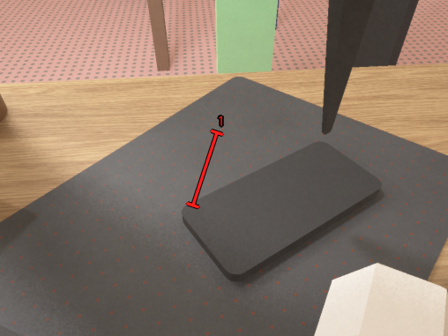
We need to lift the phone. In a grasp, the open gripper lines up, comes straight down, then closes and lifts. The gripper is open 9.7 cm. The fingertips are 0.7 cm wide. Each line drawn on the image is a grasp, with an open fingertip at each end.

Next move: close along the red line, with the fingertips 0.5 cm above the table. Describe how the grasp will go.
A finger hits the phone on the way in.
